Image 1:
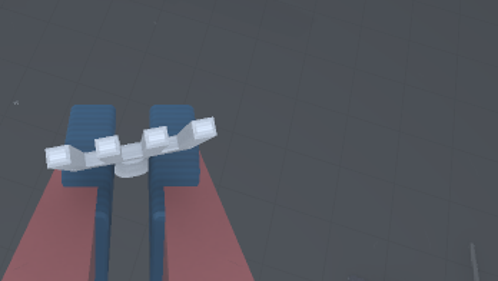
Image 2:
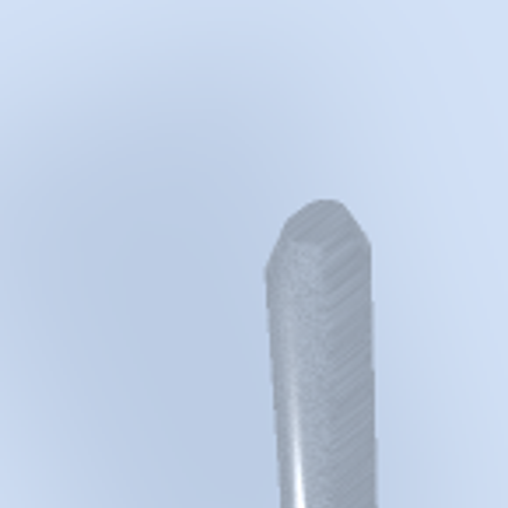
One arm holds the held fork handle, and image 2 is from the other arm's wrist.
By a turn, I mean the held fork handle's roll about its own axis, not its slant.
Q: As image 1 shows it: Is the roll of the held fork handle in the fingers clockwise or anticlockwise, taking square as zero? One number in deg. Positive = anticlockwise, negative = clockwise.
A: +10
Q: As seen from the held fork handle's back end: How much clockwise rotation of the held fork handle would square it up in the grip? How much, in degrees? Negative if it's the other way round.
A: +10
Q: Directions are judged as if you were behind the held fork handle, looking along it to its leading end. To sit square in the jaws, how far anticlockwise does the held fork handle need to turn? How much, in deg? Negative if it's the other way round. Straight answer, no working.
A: -10
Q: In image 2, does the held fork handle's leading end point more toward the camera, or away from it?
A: Toward
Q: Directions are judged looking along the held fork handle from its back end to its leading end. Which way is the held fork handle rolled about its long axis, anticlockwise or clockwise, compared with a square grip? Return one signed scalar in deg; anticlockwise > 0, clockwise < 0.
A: +10
